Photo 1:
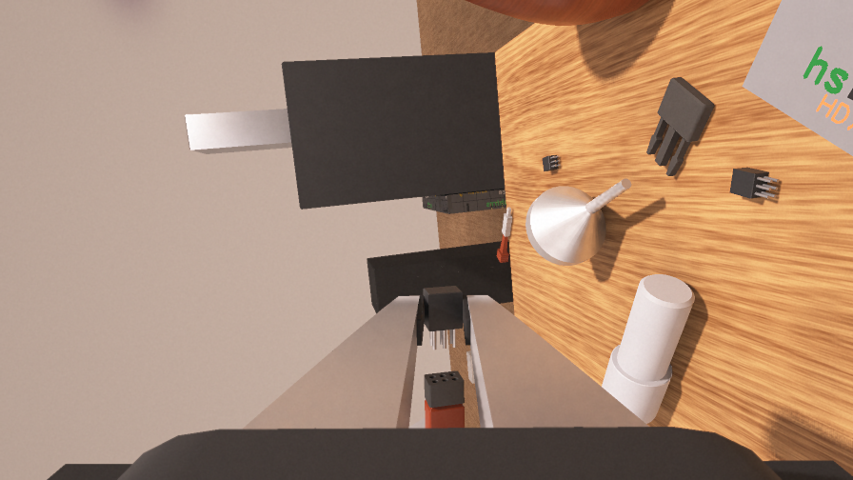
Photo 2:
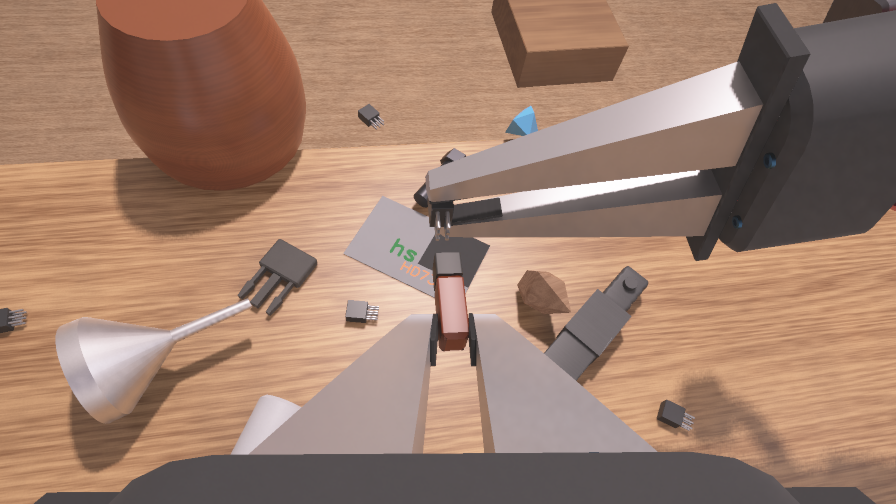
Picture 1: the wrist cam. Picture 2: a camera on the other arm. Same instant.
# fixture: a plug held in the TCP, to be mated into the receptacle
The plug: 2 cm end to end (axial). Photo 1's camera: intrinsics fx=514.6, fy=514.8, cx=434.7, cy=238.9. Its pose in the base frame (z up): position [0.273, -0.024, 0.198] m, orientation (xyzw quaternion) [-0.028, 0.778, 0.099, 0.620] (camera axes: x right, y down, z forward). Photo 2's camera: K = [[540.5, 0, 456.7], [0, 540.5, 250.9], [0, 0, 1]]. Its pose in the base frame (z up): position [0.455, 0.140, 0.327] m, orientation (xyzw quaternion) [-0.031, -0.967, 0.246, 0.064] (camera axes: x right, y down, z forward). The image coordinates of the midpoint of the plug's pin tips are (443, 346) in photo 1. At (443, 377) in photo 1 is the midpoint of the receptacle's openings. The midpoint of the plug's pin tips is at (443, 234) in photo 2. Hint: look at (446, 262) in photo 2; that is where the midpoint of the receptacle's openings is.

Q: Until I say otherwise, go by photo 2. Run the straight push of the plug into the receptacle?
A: Yes. It's lined up and straight, so slide it straight in.
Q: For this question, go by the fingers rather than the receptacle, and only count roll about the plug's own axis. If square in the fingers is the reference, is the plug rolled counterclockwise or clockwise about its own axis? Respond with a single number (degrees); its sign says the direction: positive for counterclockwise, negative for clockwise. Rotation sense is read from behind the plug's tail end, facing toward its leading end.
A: 14
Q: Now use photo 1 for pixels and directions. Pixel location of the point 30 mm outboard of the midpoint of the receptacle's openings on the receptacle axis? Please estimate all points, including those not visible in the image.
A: (442, 293)
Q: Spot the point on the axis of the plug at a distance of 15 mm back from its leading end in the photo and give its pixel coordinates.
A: (442, 303)
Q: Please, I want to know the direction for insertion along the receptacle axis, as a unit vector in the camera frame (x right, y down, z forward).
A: [0.02, 0.98, 0.18]
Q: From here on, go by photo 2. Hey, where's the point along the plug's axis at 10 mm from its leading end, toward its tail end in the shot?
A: (441, 211)
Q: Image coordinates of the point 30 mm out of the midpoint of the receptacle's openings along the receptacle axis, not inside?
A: (439, 193)
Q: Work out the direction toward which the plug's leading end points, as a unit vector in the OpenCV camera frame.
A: [0.09, 0.84, -0.53]
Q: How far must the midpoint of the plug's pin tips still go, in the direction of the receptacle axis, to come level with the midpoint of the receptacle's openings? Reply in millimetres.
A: 12 mm
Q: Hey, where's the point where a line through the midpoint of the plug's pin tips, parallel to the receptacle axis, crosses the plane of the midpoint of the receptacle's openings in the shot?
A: (445, 262)
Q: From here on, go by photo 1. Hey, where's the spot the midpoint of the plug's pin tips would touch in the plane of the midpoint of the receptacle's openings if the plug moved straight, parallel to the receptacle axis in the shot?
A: (443, 377)
